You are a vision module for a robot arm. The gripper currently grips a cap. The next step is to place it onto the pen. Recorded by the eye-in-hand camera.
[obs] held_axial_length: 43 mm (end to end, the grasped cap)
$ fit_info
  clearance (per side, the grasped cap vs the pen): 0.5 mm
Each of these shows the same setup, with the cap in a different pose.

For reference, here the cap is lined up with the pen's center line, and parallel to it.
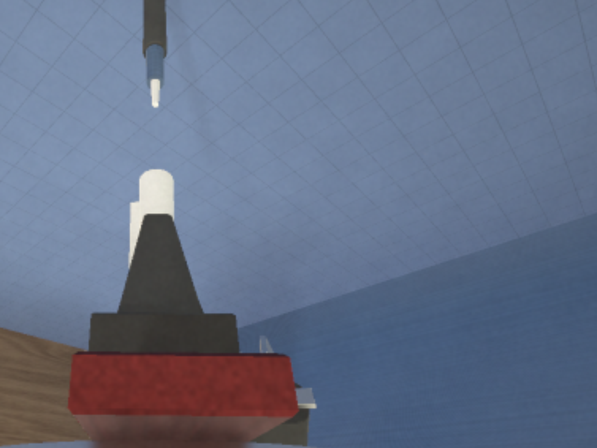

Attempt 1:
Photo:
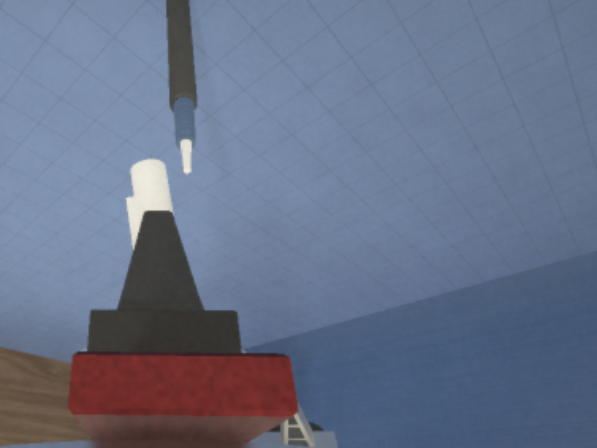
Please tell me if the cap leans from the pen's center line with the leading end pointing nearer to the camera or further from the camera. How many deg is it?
13° nearer
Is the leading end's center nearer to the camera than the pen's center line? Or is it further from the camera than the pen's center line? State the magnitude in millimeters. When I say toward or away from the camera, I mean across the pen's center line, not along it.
3 mm nearer
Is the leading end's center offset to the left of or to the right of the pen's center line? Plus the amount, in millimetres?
11 mm left

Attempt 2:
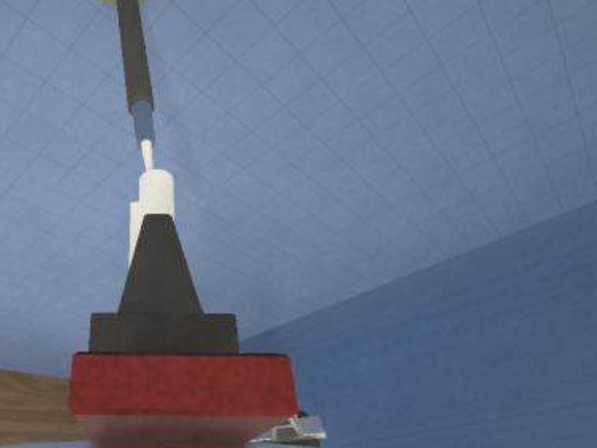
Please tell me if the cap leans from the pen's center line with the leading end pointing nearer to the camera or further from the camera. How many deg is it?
0°
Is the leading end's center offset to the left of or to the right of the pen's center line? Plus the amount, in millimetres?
2 mm right

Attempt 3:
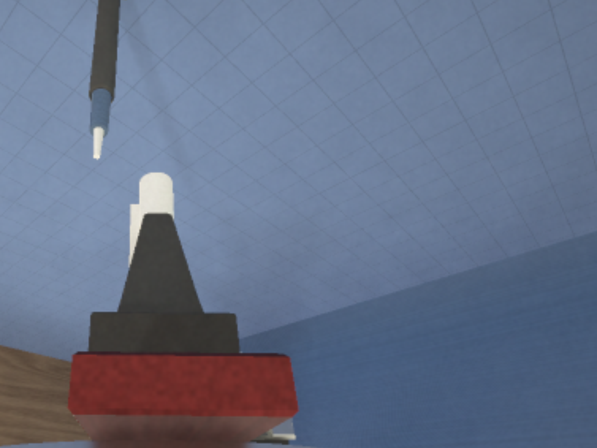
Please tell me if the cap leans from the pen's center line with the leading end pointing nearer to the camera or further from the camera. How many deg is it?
3° further
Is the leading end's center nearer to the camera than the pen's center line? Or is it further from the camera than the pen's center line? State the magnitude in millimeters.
1 mm nearer
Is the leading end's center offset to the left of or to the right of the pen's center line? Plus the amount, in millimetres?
18 mm right

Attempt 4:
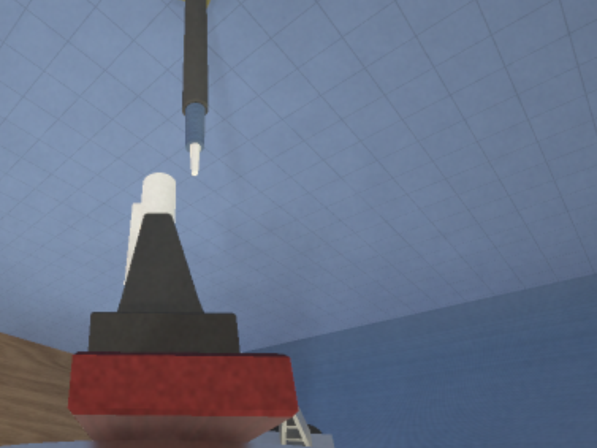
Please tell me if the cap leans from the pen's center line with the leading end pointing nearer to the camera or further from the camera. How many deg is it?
4° further
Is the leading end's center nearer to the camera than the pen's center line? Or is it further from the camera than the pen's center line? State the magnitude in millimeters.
2 mm nearer
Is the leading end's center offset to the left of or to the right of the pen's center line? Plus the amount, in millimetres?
10 mm left

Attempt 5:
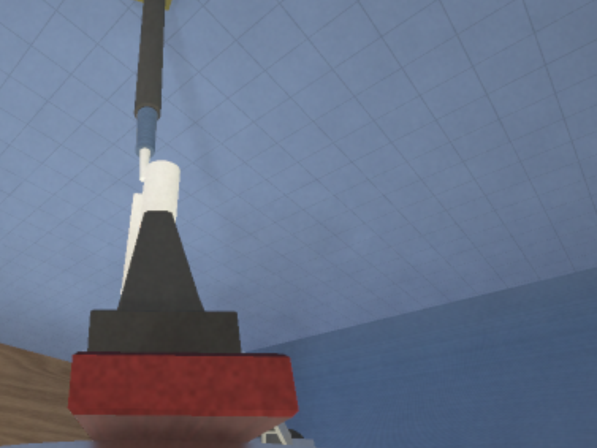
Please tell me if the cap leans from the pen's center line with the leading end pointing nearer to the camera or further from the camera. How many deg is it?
10° nearer
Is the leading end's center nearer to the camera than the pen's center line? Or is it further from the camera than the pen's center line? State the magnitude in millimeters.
6 mm nearer
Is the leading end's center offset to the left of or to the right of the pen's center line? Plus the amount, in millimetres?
6 mm right

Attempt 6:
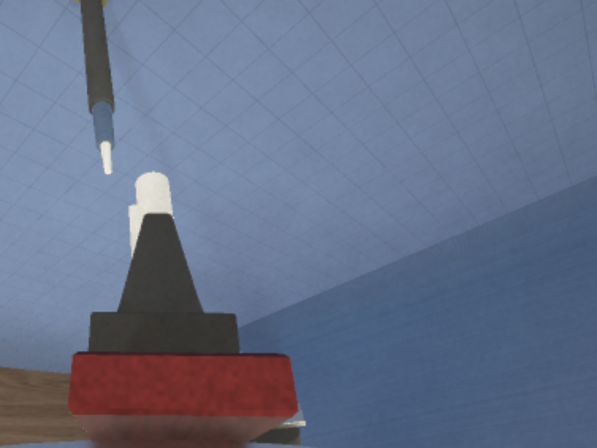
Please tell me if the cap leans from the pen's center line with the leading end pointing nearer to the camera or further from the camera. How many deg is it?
3° further
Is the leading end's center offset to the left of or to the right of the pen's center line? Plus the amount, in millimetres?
13 mm right
